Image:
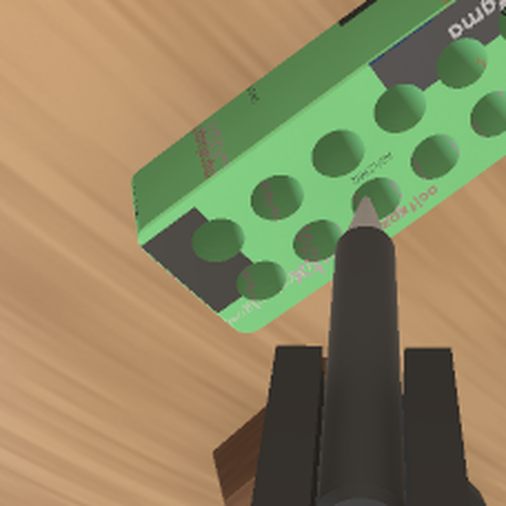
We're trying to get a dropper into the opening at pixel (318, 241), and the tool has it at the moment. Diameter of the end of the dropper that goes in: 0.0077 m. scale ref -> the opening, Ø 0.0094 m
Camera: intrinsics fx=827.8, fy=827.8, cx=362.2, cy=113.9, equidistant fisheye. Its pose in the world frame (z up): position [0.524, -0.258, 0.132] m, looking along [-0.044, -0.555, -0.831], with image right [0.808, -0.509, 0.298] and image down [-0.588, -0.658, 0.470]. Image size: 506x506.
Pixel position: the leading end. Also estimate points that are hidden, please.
(366, 200)
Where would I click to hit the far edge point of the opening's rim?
(327, 258)
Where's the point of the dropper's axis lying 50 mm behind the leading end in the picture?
(363, 393)
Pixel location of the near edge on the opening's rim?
(308, 223)
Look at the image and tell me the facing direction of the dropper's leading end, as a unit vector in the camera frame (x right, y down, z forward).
[0.01, -0.37, 0.93]
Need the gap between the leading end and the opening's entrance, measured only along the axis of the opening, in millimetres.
3.0 mm
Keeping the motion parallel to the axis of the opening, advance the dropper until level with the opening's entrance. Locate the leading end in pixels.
(360, 191)
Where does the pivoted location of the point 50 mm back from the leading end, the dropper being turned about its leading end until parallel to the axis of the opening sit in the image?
(483, 413)
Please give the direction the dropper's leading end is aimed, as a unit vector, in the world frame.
[0.19, -0.27, -0.94]
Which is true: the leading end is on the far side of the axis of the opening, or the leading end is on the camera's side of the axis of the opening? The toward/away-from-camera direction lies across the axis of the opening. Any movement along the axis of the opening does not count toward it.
Camera's side
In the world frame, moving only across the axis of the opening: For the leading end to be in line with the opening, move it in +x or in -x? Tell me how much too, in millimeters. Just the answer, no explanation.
-x, 11.8 mm
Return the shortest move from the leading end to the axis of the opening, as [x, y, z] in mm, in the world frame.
[-11.8, -3.6, 0.0]
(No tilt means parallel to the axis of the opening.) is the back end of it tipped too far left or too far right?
left
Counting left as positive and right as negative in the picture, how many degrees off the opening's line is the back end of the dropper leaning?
14°
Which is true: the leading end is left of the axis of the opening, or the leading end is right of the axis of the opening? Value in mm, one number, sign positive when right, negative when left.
10.7
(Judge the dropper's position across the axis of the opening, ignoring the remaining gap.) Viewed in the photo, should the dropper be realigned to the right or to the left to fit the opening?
Left
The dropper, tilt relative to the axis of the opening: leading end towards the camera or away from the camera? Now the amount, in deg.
Away, 13°
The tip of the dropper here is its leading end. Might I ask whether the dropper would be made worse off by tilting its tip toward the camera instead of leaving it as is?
No
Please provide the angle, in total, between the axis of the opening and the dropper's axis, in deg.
19°
